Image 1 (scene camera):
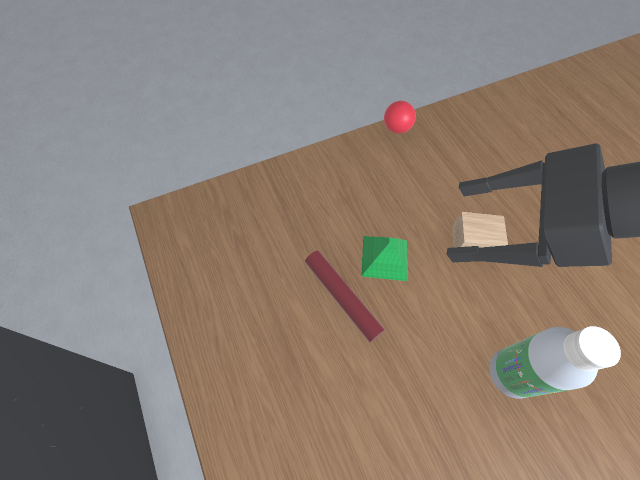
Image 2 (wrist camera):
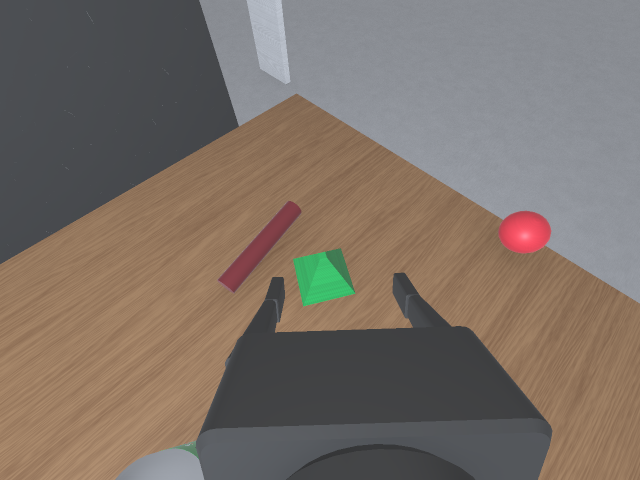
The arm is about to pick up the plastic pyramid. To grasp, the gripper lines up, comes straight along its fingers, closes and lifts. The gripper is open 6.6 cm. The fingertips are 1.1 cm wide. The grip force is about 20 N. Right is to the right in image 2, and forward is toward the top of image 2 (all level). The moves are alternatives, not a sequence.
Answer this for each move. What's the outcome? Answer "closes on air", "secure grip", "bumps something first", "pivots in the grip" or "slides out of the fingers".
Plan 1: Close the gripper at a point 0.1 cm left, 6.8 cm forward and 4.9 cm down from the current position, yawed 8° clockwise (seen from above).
closes on air
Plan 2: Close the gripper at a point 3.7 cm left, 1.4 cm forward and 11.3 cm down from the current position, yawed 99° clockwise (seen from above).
bumps something first
